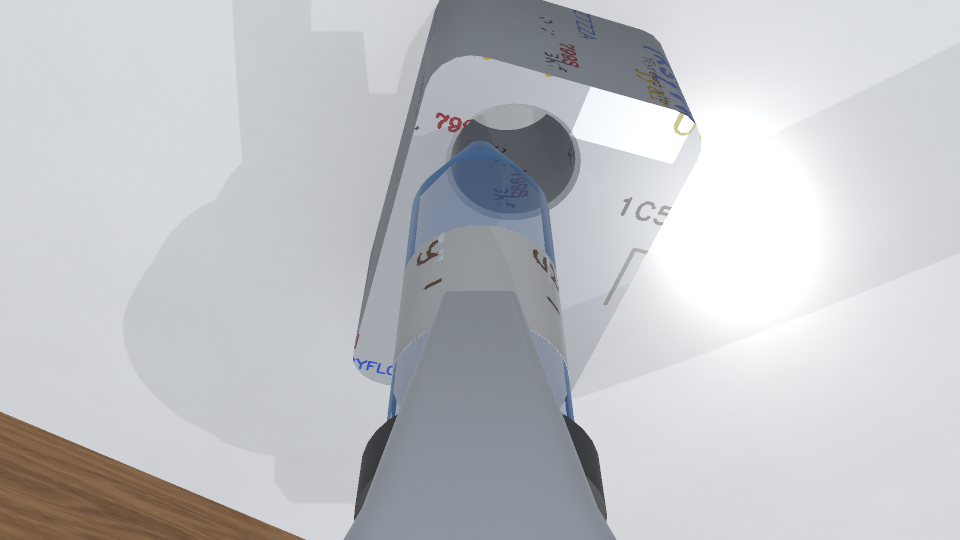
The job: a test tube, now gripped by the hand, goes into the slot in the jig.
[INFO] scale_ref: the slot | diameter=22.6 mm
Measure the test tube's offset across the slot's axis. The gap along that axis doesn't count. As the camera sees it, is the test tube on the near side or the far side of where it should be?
the near side
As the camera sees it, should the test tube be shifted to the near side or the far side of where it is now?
the far side
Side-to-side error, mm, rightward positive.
-5.8 mm
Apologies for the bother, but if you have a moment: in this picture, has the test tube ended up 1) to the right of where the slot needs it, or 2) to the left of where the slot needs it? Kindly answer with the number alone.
2
